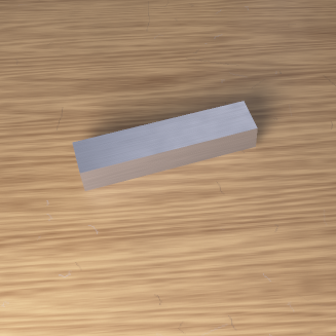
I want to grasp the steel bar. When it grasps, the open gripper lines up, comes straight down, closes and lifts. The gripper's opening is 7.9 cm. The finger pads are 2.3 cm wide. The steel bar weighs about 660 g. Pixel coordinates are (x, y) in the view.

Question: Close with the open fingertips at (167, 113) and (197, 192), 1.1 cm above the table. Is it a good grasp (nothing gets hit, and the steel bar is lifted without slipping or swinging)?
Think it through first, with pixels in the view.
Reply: Way in: clear.
The fingers overlap it by 1.1 cm from their tips.
Width at the pads: 2.9 cm
Once gripped, the pads press on it head-on.
Weight: about 660 g
Center of mass: (166, 144), 0.9 cm horizontally from the middle of where it's gripped
The pads can hold that.
Answer: Yes.
